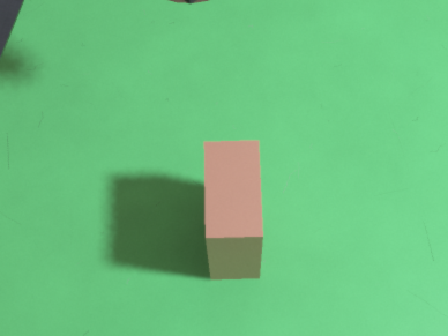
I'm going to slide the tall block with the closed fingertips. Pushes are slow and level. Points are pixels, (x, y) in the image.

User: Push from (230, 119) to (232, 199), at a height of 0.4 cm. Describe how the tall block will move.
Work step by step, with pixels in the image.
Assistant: In the image, it goes mostly down.
The center of mass is at (233, 214). Projected to the push's height, it's at (234, 233).
The push's line passes through the center of mass.
Pushing down, through the center of mass, slides it with almost no turn.
Answer: It slides along with almost no turn.
